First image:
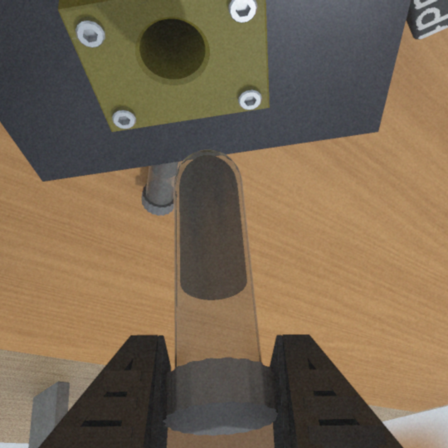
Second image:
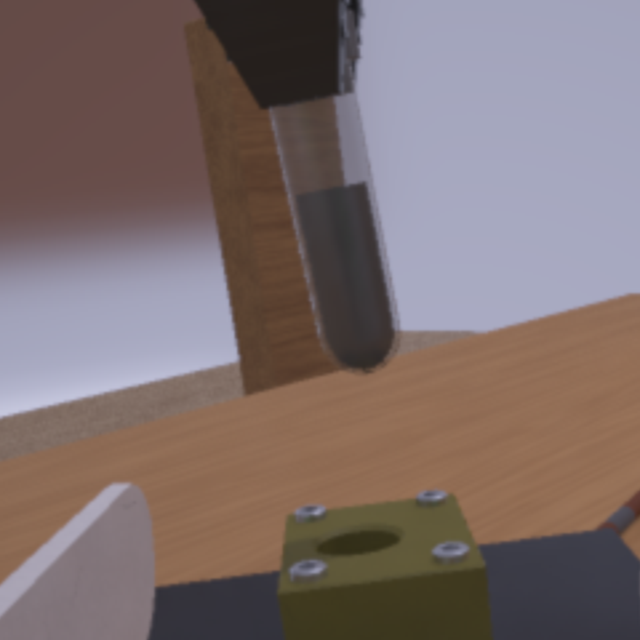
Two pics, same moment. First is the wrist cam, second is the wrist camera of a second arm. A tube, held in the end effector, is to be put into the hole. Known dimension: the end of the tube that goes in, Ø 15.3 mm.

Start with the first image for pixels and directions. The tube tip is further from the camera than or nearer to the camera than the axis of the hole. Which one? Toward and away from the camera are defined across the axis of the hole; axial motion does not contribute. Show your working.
The first image: leading end at [207, 161], hole at [172, 53]
The second image: leading end at [368, 372], hole at [357, 539]
Let g be the gap along the axis, d the offset away from the first image's camera, and s the offset to the right in the first image
s ≈ 6.3 mm
In the first image it looks 22.1 mm out along the axis: 0.58 g + 0.81 d - 0.03 s = 22.1
In the second image it looks 31.0 mm out along the axis: 0.95 g - 0.04 d + 0.31 s = 31.0
Solving: g = 30.8 mm, d = 5.5 mm
Final answer: further
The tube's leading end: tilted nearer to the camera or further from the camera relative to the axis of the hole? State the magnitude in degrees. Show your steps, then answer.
If it were straight, the tube would be seen about 47° from end-on
It's seen about 43° from end-on
Its tail end leans 47 - 43 = 4° nearer to the camera, so its leading end points further from the camera
Final answer: further, 4 degrees
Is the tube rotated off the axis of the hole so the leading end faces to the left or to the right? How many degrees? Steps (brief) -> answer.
Leading end at [207, 161]
50 mm back along its center line: [218, 362]
If it were straight, that would be at [225, 369]
The difference has a component of 7.6 px to the left
At about 5.56 px/mm, that's 7.6 / 5.56 = 1.4 mm
Its tail end leans asin(1.4 / 50) = 2° that way, so its leading end points to the right
Final answer: right, 2 degrees
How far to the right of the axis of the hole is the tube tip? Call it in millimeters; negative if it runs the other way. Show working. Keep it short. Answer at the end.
Leading end at [207, 161], hole at [172, 53]
Gap along the axis ≈ 30.9 mm
Pushed straight in, it lands at [198, 71]
Its miss has a component of 24.6 px to the right
Scale that way ≈ 3.92 px/mm
Offset = 24.6 / 3.92 = 6.3 mm
Final answer: 6.3
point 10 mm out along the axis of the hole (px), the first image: [174, 81]
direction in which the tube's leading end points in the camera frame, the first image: [-0.06, -0.86, 0.51]
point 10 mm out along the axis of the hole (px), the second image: [351, 489]
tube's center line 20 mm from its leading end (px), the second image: [346, 264]
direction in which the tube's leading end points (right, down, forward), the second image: [0.17, 0.92, 0.36]
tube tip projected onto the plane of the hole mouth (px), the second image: [387, 526]
